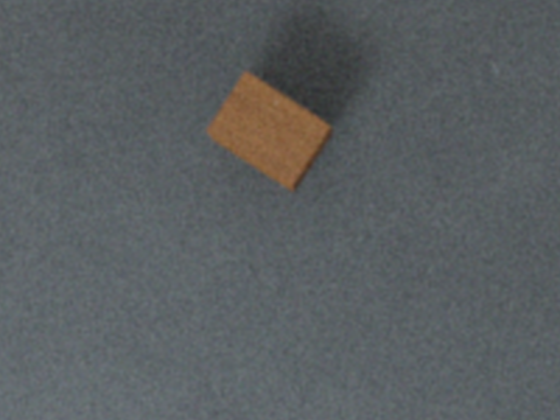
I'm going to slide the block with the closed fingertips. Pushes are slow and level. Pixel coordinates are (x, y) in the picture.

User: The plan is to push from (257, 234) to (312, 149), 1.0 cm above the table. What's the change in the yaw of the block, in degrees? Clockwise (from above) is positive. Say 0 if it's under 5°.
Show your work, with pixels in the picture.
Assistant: In the picture, it goes mostly up.
The center of mass is at (270, 133).
The push's line passes right of the center of mass.
Pushing up, right of the center of mass, turns it counterclockwise.
Answer: -55
